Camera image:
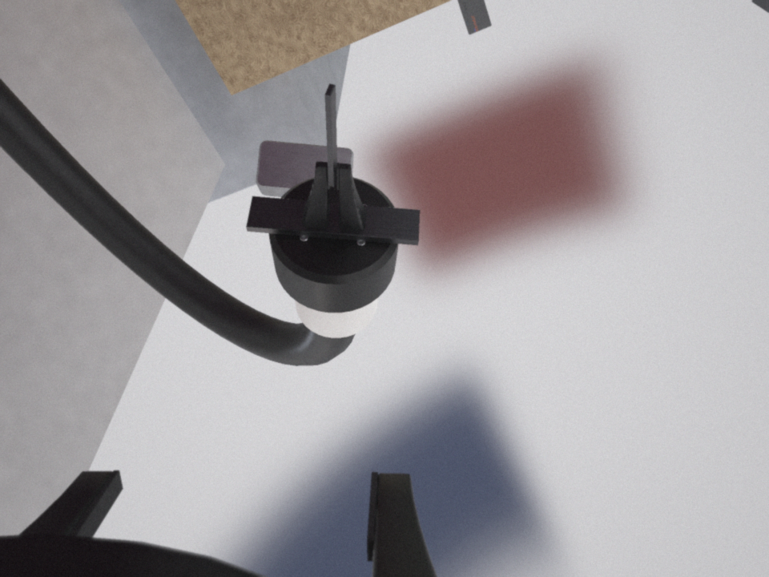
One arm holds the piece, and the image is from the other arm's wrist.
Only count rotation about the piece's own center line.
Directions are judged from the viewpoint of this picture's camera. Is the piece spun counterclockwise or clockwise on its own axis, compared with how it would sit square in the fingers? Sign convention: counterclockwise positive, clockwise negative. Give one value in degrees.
-11

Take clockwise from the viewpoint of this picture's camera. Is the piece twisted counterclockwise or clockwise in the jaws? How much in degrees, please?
clockwise, 11 degrees

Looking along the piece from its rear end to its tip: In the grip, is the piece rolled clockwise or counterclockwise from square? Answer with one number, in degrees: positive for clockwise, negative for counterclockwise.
-11
